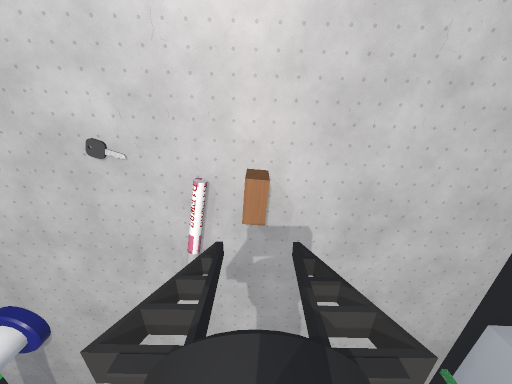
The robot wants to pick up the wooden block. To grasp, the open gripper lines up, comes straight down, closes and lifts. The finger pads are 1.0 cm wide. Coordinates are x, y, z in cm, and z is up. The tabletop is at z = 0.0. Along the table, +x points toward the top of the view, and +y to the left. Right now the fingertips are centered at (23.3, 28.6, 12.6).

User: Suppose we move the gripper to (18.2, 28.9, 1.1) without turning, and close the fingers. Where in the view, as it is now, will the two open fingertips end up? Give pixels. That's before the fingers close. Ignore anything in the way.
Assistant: (238, 222) and (272, 223)

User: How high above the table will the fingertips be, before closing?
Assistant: 1.1 cm

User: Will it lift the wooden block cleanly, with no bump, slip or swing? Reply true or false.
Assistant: false
